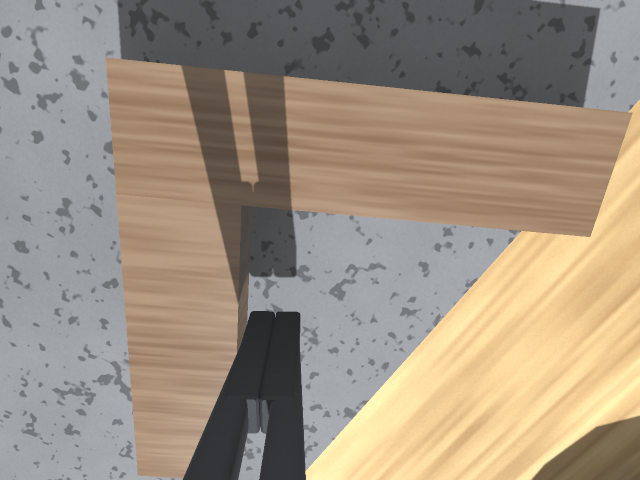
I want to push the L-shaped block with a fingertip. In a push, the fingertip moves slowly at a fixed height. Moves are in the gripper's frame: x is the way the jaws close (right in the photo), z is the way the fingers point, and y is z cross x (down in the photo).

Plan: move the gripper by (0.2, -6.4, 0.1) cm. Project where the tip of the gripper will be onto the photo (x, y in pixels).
(279, 78)

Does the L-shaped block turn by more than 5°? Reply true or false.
false

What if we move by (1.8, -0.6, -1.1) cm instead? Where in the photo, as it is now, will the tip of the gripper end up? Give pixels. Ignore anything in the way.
(342, 329)

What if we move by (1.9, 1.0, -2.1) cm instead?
(349, 411)

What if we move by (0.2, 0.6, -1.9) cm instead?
(275, 394)

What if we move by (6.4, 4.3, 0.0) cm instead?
(476, 444)
